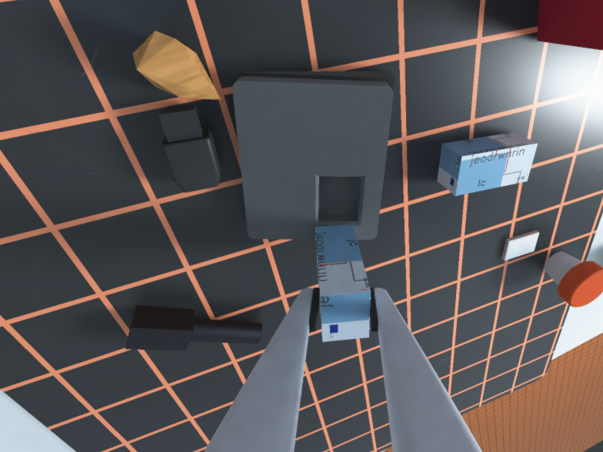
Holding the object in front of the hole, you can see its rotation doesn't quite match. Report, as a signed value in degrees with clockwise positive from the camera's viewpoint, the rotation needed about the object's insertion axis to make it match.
+2.8 degrees

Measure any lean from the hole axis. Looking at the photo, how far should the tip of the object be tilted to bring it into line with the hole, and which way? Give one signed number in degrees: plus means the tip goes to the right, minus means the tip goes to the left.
3.3°

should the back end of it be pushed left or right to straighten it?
left

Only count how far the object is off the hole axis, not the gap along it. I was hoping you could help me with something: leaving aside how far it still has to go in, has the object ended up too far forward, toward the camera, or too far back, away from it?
back

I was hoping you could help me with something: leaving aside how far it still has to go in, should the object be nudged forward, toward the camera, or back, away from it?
forward

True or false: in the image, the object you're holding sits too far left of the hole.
True

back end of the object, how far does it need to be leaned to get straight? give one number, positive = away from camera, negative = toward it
+3.1°
